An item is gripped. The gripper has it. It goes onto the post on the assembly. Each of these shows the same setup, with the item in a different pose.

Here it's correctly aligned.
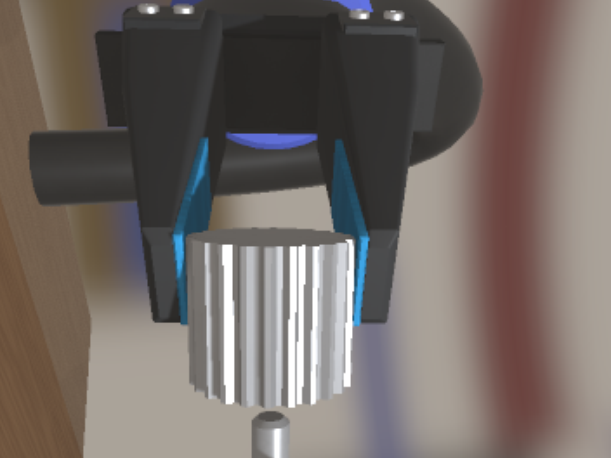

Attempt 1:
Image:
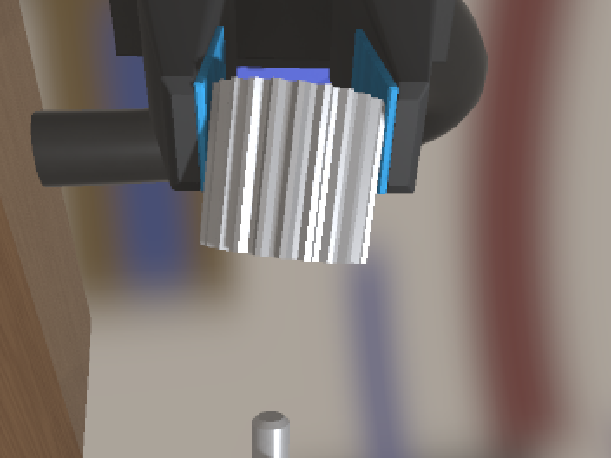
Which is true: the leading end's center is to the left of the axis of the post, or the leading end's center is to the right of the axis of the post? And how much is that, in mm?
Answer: 1.7 mm right
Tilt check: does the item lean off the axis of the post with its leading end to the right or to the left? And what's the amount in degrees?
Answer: 6° left
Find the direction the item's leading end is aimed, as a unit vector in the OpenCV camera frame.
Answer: [-0.11, 0.98, 0.18]

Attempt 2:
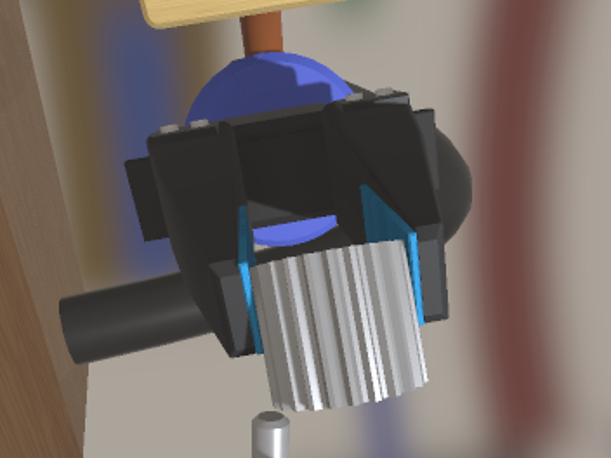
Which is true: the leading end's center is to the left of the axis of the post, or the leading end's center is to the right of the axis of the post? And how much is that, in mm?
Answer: 11.4 mm right
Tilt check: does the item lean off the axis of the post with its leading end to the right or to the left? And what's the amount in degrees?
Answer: 11° right
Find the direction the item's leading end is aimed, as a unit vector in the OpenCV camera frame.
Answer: [0.18, 0.98, 0.03]

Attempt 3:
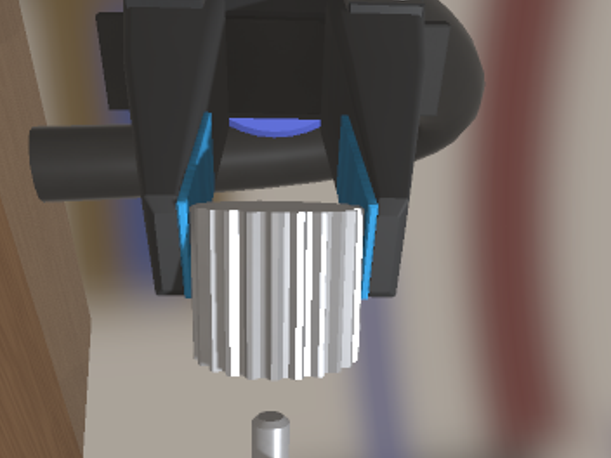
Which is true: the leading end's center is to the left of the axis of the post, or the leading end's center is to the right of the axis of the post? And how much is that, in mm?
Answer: 0.8 mm right
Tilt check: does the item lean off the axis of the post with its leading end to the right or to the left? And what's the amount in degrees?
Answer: 0°
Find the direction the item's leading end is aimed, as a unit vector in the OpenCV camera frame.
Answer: [-0.02, 0.97, 0.24]

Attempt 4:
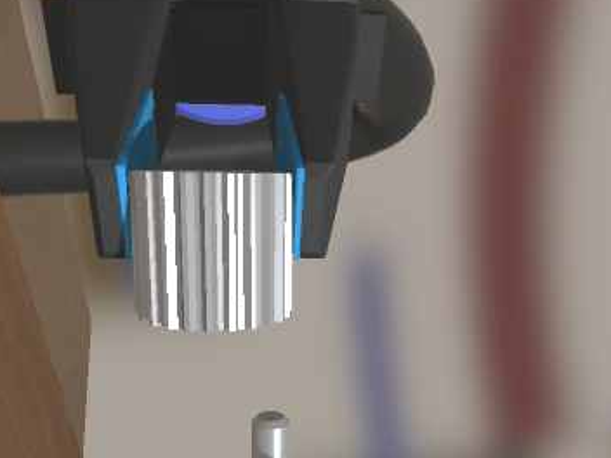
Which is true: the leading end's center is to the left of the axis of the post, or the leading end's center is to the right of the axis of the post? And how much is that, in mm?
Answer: 7.9 mm left
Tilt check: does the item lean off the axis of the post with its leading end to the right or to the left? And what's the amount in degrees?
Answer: 0°
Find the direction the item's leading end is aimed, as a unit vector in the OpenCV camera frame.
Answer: [-0.02, 0.97, 0.24]

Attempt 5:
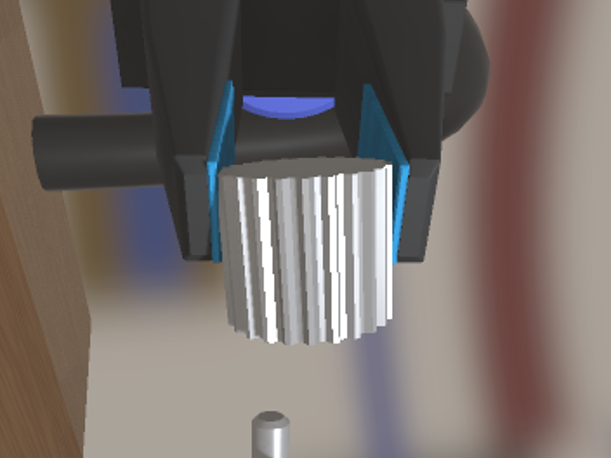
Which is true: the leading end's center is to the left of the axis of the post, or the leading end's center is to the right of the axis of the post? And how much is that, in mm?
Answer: 5.4 mm right
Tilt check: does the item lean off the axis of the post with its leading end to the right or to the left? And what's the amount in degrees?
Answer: 4° right
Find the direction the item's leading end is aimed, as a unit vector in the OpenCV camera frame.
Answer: [0.05, 0.94, 0.34]

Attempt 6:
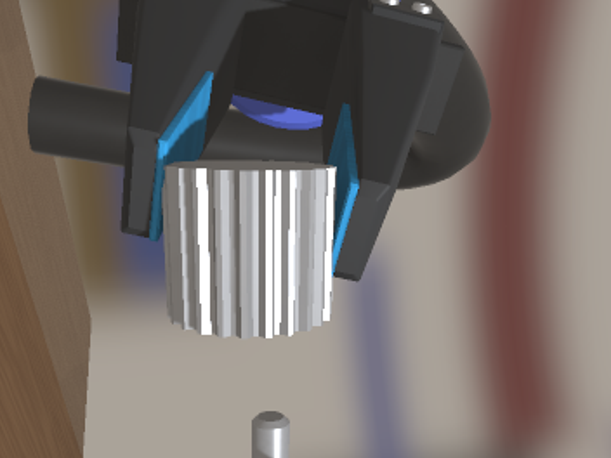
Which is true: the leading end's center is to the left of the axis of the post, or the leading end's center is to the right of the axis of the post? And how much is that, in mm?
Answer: 2.9 mm left
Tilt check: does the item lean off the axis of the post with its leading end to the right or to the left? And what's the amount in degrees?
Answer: 0°
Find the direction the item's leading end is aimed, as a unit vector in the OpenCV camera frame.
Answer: [-0.02, 0.96, 0.29]

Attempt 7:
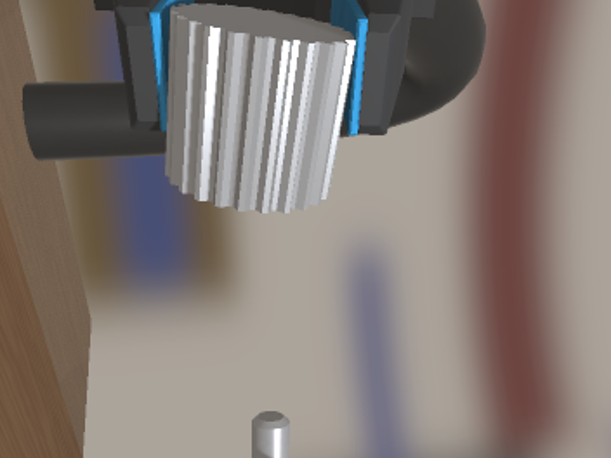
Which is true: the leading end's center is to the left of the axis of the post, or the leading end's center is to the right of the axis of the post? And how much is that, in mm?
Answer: 3.1 mm left
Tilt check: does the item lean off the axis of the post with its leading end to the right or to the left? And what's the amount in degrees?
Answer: 6° left
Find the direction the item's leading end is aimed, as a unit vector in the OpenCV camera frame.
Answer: [-0.15, 0.83, 0.54]
